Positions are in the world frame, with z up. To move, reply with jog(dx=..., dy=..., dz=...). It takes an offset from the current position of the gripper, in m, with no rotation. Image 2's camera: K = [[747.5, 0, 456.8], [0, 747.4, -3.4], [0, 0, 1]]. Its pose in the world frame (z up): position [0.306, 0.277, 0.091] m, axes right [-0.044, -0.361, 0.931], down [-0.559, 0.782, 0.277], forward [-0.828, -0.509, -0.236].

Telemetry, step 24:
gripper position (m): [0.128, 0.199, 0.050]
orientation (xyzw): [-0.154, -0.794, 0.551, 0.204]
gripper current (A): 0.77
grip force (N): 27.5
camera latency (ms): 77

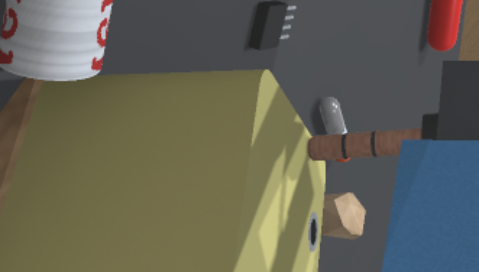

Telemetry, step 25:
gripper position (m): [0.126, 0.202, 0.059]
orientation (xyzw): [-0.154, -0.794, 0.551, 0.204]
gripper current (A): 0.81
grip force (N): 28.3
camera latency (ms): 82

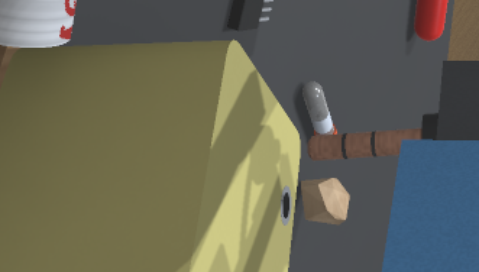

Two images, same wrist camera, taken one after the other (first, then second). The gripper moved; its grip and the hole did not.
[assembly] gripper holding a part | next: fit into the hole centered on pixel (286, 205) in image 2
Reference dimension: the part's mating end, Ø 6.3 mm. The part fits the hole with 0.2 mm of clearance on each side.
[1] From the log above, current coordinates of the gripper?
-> [0.126, 0.202, 0.059]
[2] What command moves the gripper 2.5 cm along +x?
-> jog(dx=0.025, dy=0.000, dz=0.000)
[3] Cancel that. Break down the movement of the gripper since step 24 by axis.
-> [-0.002, 0.003, 0.009]
